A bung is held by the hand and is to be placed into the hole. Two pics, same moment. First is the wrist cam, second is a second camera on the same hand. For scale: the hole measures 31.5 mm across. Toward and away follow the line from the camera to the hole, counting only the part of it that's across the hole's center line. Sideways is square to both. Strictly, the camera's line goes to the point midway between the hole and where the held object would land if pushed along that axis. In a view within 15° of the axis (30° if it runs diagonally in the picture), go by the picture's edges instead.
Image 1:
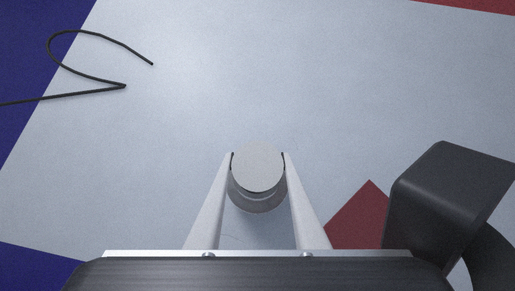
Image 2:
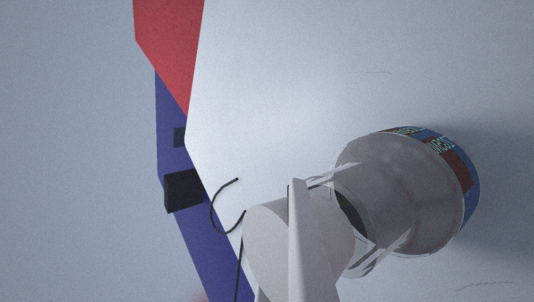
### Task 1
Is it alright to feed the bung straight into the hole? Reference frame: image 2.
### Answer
Yes. It's lined up and straight, so slide it straight in.

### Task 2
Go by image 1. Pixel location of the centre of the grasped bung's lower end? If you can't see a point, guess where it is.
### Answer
(257, 172)

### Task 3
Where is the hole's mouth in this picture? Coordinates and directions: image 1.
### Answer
(257, 172)

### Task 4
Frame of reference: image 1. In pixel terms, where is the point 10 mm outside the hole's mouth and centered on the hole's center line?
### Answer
(257, 170)

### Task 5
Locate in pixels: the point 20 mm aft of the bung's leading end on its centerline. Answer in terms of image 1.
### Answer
(257, 166)

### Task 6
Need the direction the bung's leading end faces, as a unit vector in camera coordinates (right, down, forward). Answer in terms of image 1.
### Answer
[0.00, 0.30, 0.96]

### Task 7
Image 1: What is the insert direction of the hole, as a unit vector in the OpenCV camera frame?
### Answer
[0.00, 0.30, 0.95]

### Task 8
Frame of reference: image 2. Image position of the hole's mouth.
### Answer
(326, 226)

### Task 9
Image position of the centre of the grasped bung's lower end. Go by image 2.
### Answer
(323, 228)

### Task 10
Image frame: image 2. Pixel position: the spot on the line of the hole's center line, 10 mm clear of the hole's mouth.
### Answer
(308, 236)

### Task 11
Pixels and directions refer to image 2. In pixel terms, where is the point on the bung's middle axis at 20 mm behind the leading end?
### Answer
(281, 252)

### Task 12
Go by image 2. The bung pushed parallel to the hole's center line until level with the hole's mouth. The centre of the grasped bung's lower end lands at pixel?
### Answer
(327, 226)

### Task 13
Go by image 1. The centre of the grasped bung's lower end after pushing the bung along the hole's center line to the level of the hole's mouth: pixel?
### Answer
(257, 172)
